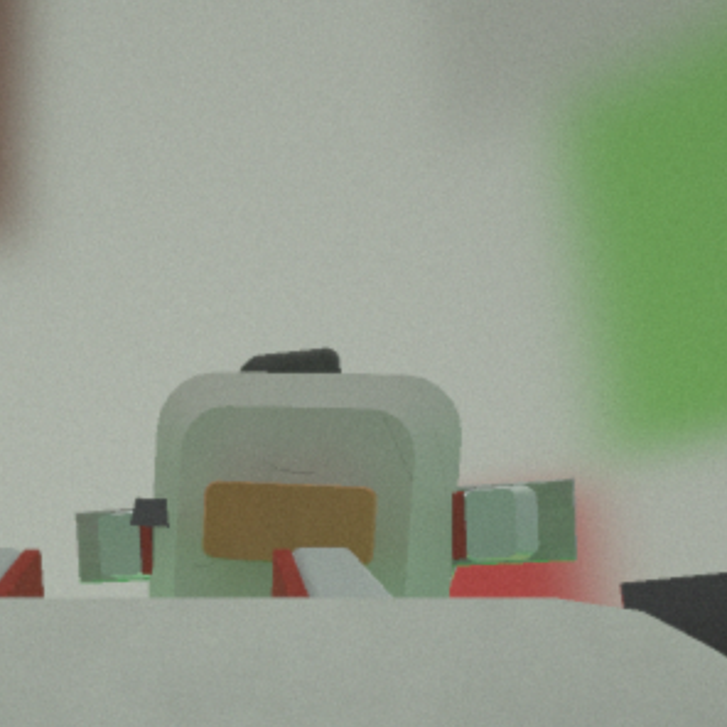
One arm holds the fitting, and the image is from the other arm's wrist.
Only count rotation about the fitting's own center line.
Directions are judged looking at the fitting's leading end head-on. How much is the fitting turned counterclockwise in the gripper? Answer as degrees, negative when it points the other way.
-6.5

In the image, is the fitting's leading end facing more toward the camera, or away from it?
Toward
